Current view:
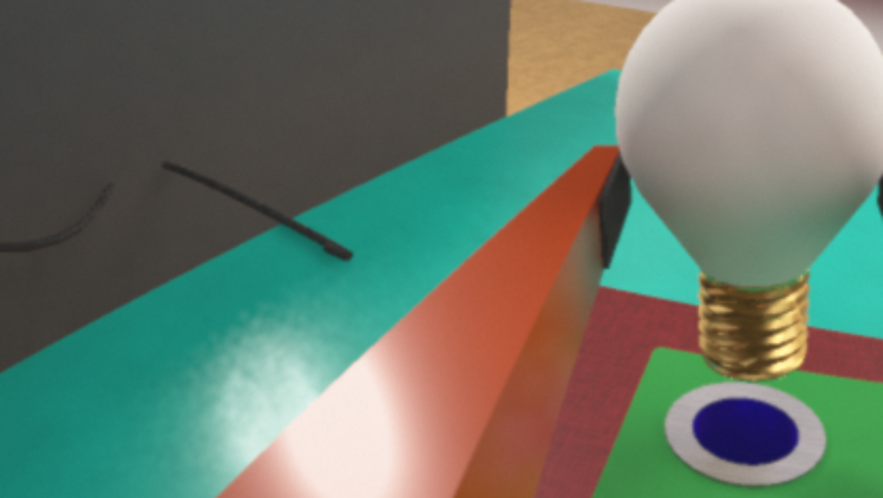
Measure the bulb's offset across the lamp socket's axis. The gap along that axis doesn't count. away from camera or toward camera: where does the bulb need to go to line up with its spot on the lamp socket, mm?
toward camera, 3.6 mm
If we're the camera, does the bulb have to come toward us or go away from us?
toward us
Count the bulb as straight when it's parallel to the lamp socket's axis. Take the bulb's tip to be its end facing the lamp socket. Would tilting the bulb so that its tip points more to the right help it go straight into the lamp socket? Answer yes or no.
no
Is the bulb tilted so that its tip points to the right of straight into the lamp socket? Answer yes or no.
yes
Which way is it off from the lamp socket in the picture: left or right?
Left
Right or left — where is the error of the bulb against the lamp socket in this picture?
Left
